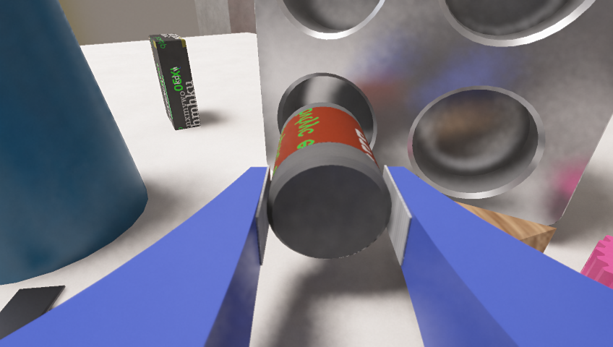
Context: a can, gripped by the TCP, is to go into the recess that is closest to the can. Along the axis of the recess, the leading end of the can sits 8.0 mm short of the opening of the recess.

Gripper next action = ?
Swing the can's tail end 22° left, pivoting on its leading end. Shift the can 4.7 mm up in the image. Then slide it straight in.

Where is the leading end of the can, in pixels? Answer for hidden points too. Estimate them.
[321, 141]

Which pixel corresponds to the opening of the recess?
[324, 126]

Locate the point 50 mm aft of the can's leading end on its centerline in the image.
[327, 197]

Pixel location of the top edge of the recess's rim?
[325, 77]

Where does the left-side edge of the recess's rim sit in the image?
[280, 120]

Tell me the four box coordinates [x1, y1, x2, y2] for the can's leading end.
[284, 105, 358, 174]

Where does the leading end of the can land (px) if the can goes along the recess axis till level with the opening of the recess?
[326, 135]
